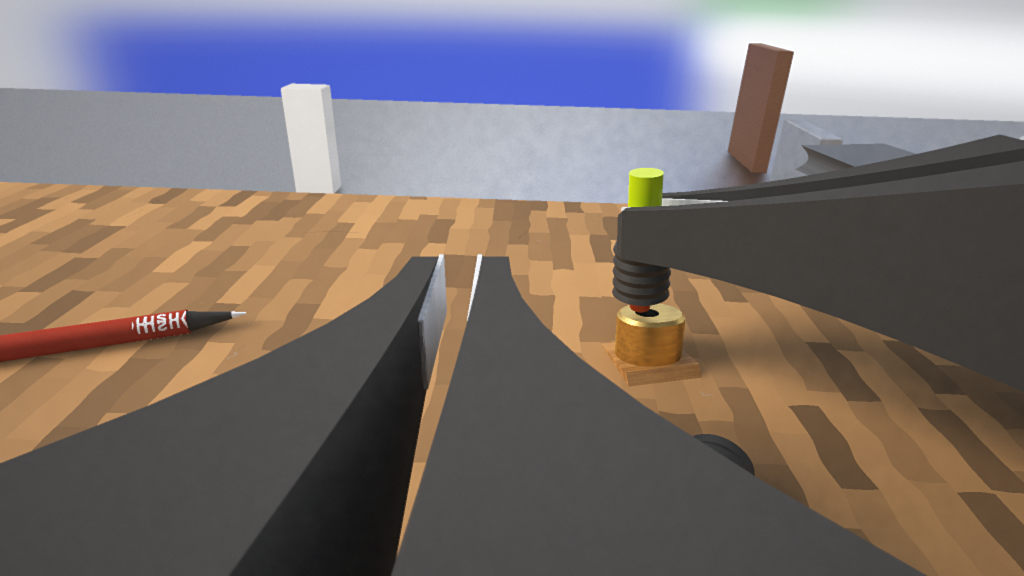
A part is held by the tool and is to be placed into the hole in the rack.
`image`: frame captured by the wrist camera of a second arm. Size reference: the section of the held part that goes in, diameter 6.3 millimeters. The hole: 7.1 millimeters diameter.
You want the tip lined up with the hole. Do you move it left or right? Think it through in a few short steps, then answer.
Tip at (639, 307), hole at (647, 312)
Gap along the axis ≈ 2.3 mm
Pushed straight in, it lands at (639, 314)
Its miss has a component of 7.6 px left
Scale that way ≈ 3.28 px/mm
Offset = 7.6 / 3.28 = 2.3 mm
Final answer: right

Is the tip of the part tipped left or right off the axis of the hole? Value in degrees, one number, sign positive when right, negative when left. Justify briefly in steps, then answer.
Tip at (639, 307)
30 mm back along its center line: (644, 216)
If it were straight, that would be at (646, 211)
The difference has a component of 1.9 px left
At about 3.54 px/mm, that's 1.9 / 3.54 = 0.5 mm
Its rear end leans asin(0.5 / 30) = 1° that way, so its tip points right
Final answer: 1

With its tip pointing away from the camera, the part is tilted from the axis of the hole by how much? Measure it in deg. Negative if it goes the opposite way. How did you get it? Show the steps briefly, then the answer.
If it were straight, the part would be seen about 69° from end-on
It's seen about 61° from end-on
Its rear end leans 69 - 61 = 8° toward the camera, so its tip points away from the camera
Final answer: 8

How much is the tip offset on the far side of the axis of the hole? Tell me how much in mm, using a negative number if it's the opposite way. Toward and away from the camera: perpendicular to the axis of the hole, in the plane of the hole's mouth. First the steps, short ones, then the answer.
Tip at (639, 307), hole at (647, 312)
Gap along the axis ≈ 2.3 mm
Pushed straight in, it lands at (639, 314)
Its miss has a component of 2.3 px toward the camera
Scale that way ≈ 1.16 px/mm
Offset = 2.3 / 1.16 = 2.0 mm
Final answer: -2.0
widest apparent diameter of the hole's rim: 23 px
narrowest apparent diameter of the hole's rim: 8 px
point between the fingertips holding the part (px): (627, 224)
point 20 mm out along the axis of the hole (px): (651, 251)
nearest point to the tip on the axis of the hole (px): (647, 305)
